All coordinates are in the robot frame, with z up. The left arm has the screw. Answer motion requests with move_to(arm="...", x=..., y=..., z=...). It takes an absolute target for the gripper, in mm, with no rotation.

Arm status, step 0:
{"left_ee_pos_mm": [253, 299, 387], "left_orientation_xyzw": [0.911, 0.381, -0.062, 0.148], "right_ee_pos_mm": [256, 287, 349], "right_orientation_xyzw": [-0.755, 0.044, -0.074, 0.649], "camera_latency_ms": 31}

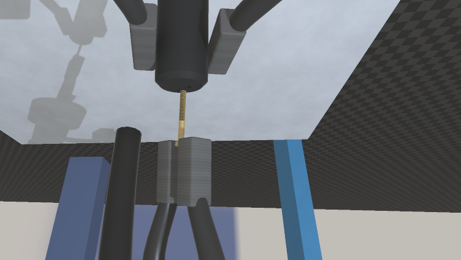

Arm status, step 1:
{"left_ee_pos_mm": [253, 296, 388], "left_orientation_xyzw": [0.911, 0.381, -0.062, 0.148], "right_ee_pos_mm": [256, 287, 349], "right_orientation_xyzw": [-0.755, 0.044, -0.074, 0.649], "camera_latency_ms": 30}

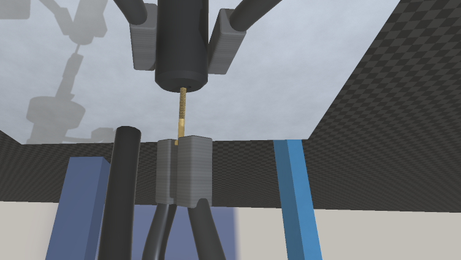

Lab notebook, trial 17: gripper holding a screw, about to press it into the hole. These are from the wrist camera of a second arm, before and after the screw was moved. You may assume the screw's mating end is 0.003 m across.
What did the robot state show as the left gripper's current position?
[253, 296, 388]
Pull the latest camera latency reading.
30 ms
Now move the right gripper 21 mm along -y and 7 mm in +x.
move_to(arm="right", x=263, y=266, z=349)
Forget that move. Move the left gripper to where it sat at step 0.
move_to(arm="left", x=253, y=299, z=387)
